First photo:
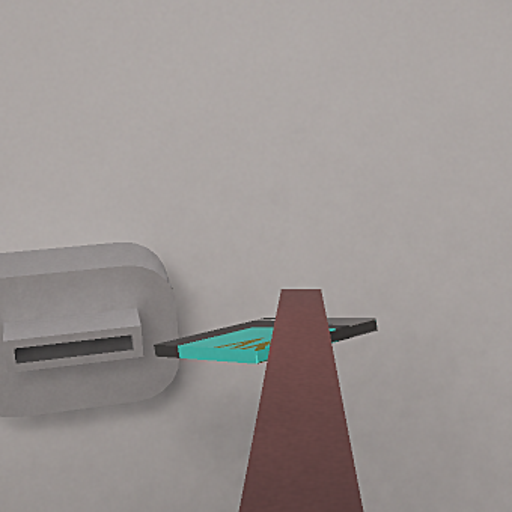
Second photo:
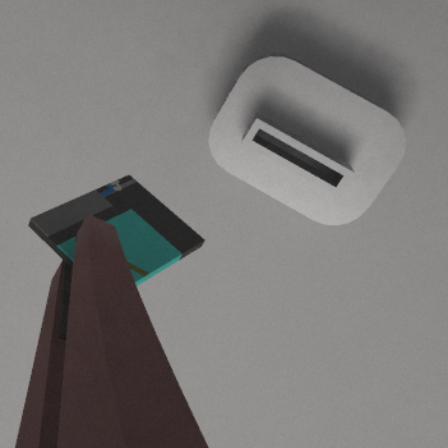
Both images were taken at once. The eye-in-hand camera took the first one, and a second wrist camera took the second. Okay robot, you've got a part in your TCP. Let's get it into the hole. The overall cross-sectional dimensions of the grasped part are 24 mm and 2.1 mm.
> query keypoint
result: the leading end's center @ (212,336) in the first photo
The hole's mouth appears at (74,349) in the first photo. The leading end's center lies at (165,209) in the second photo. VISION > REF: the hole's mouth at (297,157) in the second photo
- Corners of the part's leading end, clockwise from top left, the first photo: (153,344), (265,317), (266,328), (155,356)
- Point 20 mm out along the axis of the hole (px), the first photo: (79,392)
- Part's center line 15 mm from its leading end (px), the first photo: (258,337)
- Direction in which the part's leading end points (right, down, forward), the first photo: [-0.59, 0.03, 0.80]
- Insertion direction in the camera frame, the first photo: [-0.26, -0.38, 0.89]
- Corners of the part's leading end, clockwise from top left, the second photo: (129,174), (205,239), (202,246), (126,181)
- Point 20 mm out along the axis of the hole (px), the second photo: (301,174)
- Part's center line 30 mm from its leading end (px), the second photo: (74,256)
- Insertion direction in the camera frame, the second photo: [0.23, -0.27, 0.93]
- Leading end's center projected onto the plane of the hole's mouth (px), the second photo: (182,171)
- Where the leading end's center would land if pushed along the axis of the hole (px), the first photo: (180,259)
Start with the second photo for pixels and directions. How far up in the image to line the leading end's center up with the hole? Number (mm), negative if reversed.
+5.4
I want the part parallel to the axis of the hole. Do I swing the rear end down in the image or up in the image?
Up
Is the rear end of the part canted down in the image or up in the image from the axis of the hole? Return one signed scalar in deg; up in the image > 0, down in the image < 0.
-7
